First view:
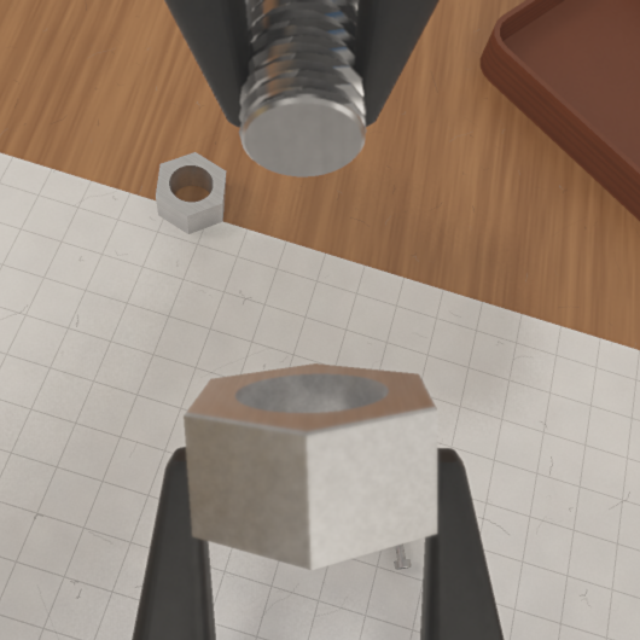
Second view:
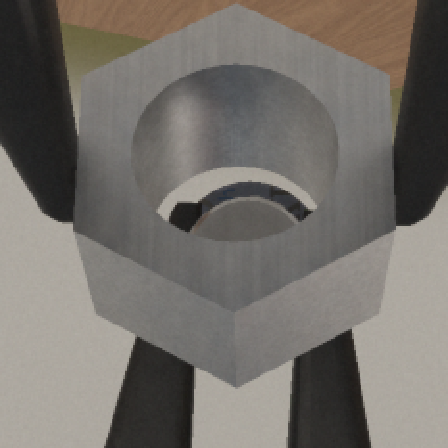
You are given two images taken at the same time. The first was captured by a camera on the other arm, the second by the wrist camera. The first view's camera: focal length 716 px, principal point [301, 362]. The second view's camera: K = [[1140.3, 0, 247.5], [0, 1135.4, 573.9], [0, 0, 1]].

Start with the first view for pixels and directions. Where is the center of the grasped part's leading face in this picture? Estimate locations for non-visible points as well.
[311, 391]
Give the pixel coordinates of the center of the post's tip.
[303, 142]
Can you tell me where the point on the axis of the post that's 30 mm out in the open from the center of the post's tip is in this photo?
[304, 372]
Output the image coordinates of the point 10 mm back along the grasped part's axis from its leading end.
[314, 476]
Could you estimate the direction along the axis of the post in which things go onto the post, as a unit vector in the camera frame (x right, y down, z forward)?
[0.00, -0.94, 0.34]
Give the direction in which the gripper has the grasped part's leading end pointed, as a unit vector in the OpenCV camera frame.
[-0.04, -0.98, -0.21]
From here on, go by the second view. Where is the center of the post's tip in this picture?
[248, 263]
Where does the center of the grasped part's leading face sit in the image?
[237, 244]
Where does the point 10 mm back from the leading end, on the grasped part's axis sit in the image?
[235, 178]
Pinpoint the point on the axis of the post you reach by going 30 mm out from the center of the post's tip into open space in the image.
[245, 264]
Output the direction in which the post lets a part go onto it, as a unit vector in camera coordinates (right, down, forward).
[0.01, -0.27, 0.96]
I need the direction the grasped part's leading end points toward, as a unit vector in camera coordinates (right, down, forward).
[0.01, 0.28, 0.96]
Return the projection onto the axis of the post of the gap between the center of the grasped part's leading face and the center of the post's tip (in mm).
31.6 mm
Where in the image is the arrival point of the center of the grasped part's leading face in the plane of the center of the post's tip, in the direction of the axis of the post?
[242, 248]
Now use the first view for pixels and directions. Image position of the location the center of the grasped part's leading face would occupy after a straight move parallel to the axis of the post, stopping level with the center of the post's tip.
[309, 151]
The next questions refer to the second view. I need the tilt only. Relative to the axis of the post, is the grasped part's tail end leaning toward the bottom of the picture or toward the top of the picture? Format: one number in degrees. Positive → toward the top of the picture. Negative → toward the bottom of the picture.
32.0
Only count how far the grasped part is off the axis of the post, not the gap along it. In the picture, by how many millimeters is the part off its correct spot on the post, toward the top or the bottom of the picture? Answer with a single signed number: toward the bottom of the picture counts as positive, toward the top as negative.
-1.8 mm
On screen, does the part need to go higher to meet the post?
No
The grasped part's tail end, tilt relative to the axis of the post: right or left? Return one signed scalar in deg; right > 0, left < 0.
-0.2
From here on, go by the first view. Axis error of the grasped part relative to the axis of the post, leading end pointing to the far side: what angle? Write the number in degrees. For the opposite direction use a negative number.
-32.0
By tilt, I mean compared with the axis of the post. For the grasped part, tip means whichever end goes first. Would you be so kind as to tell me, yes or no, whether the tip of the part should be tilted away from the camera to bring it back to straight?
Yes
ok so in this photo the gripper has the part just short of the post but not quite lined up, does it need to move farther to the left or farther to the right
farther to the left
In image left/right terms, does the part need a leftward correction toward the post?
Yes
